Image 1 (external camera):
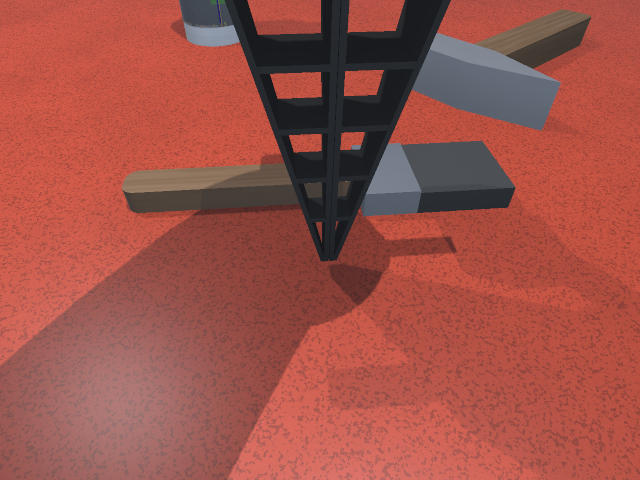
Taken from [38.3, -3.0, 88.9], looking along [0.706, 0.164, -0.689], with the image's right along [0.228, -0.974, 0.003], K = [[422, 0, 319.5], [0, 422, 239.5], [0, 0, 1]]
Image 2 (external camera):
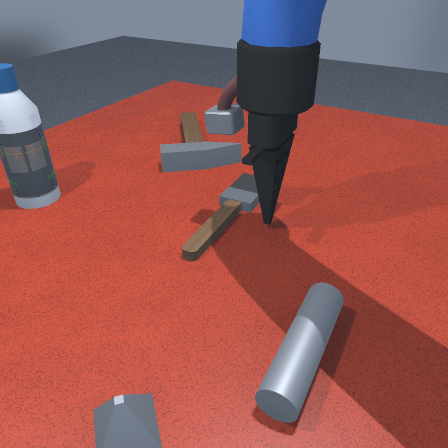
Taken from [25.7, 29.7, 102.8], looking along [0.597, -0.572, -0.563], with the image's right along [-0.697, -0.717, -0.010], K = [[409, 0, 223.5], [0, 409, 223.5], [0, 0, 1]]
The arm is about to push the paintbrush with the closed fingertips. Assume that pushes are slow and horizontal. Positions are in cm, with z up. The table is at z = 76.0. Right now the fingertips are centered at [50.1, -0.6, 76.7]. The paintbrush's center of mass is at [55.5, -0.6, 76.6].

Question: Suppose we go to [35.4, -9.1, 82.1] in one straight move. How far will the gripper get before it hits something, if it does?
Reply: All the way
